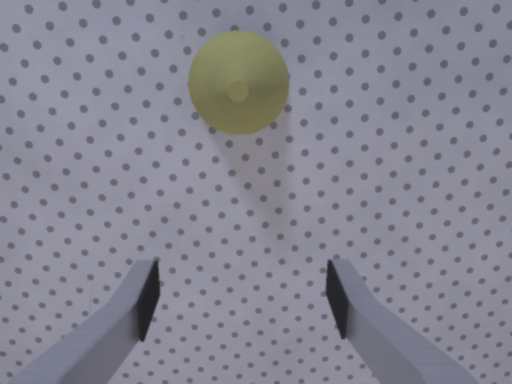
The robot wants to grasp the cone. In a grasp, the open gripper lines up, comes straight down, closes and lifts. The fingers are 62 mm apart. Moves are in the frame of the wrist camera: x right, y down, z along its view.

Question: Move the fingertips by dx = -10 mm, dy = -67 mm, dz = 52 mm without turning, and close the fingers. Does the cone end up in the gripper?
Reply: No

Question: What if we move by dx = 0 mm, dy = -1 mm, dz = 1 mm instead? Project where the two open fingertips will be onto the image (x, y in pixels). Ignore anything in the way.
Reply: (160, 274) and (325, 272)

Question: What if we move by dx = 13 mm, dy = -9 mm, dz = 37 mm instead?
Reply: (206, 241) and (340, 240)

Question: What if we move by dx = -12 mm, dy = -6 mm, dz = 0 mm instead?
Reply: (128, 261) and (295, 260)

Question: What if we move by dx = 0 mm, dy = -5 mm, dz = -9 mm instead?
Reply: (153, 268) and (330, 267)

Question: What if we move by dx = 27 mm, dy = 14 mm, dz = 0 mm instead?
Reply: (232, 314) and (398, 312)

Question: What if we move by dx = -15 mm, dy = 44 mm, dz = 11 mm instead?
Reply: (127, 382) and (282, 380)

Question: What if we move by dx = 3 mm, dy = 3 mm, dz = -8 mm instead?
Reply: (163, 291) and (338, 289)
